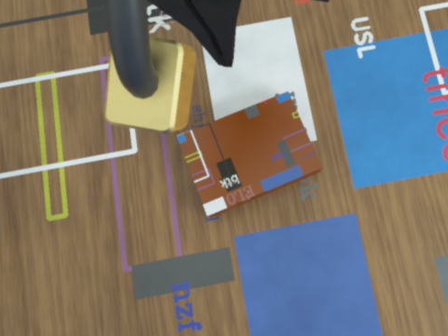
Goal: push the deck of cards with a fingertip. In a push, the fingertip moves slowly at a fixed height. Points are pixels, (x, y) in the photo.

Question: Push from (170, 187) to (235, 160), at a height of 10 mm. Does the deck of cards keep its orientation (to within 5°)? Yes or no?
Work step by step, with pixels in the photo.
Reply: In the photo, it goes mostly right.
The center of mass is at (249, 154).
The push's line passes through the center of mass.
Pushing right, through the center of mass, slides it with almost no turn.
Answer: Yes
